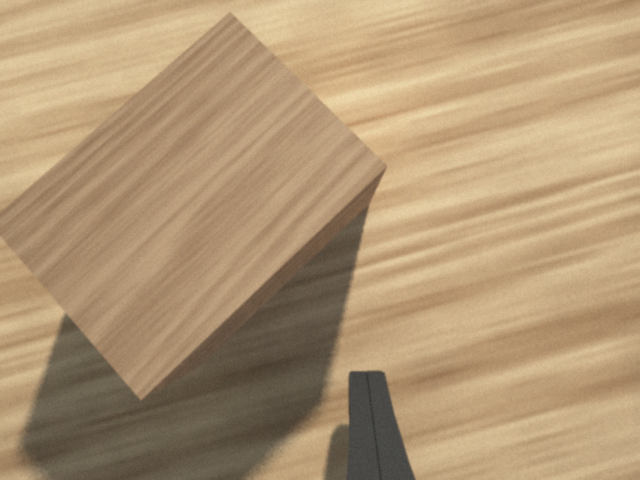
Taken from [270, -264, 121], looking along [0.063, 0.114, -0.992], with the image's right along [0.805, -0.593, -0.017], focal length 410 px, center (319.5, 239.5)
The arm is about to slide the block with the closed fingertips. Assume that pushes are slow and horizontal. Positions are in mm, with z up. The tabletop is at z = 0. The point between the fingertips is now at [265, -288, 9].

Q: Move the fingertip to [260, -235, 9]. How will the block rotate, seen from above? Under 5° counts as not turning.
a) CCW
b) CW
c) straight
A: c
